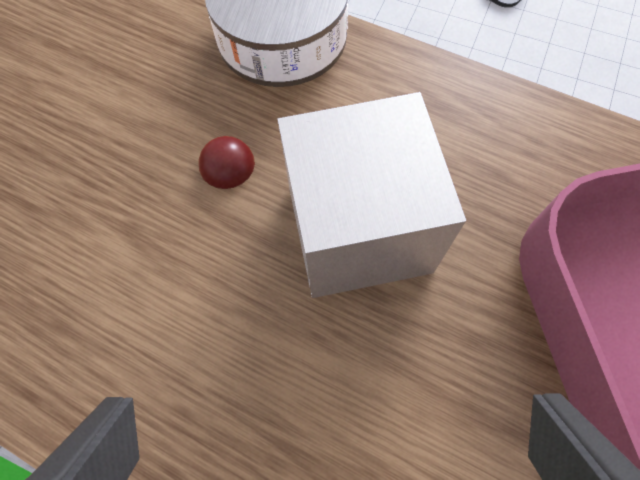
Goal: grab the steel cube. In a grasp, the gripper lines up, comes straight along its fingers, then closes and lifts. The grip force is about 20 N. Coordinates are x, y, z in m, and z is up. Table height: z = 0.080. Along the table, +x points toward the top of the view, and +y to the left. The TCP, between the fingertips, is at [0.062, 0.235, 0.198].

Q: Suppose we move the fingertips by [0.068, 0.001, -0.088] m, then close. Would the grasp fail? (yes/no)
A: yes
